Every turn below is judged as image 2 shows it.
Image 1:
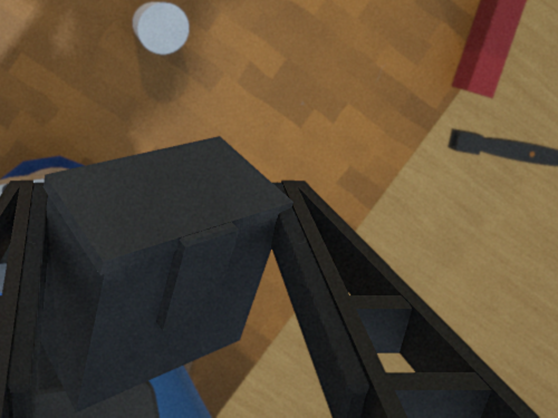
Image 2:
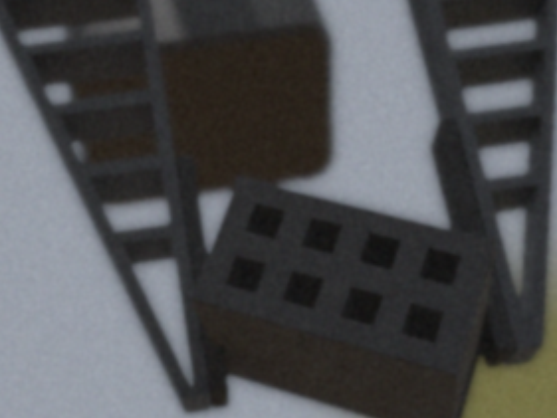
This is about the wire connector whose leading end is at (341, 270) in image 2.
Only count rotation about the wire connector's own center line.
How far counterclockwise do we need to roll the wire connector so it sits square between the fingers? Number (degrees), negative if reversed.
28
